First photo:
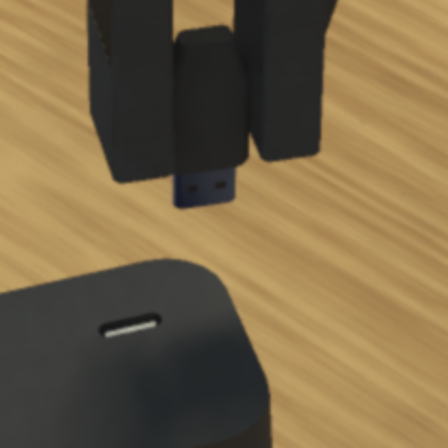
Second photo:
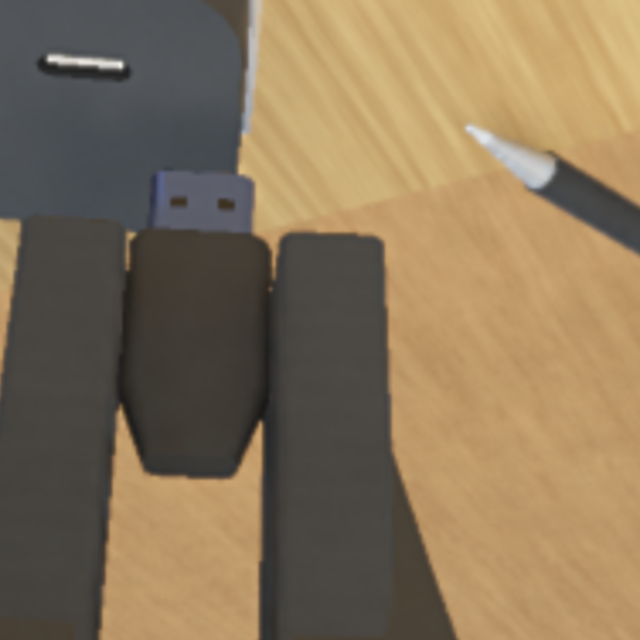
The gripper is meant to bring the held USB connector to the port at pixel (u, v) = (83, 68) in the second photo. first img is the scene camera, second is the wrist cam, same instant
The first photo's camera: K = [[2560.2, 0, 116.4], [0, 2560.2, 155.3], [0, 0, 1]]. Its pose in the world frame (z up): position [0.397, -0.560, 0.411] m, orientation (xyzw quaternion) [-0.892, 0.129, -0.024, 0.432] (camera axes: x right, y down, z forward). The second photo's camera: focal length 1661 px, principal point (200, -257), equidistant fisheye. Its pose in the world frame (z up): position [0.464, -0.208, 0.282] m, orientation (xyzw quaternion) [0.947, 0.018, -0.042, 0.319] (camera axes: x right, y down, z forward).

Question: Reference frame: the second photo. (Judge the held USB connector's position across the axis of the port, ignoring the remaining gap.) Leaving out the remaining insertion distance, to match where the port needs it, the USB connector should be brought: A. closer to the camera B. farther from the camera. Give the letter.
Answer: B
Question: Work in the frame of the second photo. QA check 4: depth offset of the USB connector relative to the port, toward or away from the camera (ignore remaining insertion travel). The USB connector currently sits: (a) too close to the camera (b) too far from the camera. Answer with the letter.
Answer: a
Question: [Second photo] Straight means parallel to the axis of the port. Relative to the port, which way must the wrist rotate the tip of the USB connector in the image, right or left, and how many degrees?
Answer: Right, 3 degrees
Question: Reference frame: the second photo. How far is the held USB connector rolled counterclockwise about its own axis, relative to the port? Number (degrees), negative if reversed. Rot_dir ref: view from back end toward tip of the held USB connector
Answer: -2
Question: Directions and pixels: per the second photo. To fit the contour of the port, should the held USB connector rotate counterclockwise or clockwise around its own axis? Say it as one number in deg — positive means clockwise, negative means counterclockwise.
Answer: -2
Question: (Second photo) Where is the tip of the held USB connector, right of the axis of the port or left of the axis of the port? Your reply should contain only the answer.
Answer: right
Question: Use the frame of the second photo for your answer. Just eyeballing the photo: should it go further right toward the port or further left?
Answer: It should go further left.
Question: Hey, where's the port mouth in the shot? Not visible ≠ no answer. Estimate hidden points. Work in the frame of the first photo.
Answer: (130, 324)
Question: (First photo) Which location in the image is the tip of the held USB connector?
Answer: (204, 201)
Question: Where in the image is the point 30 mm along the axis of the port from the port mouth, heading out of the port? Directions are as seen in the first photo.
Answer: (114, 144)
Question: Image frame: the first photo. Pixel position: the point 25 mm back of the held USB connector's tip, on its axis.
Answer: (205, 42)
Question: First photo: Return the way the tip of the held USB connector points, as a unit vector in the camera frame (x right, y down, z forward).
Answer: [0.02, 0.79, 0.62]
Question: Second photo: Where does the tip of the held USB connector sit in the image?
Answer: (203, 179)
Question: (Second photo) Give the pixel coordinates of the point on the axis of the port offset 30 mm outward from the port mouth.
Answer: (29, 356)
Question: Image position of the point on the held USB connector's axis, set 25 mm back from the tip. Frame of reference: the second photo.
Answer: (190, 453)
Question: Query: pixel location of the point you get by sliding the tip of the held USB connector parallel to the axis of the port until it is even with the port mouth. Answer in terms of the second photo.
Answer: (218, 47)
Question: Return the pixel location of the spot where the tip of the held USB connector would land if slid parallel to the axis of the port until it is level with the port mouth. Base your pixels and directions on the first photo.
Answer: (209, 285)
